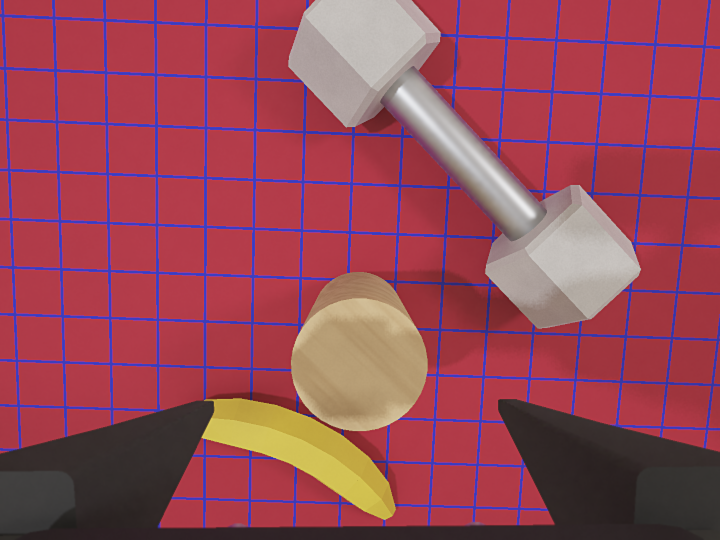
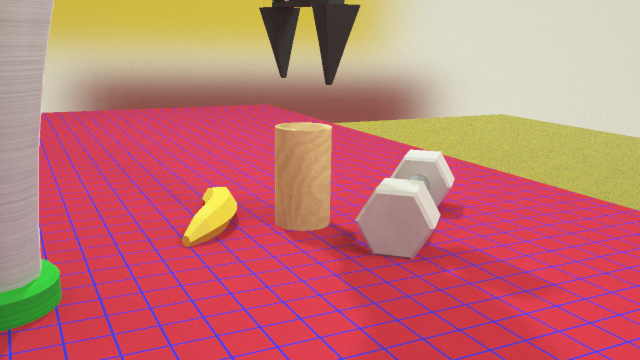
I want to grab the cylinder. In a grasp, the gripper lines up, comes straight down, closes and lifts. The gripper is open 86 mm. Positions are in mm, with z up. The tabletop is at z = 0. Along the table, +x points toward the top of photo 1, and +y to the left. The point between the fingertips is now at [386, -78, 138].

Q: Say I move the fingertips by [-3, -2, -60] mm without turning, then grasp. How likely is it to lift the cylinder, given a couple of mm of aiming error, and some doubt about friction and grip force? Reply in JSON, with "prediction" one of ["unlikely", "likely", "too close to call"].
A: {"prediction": "likely"}
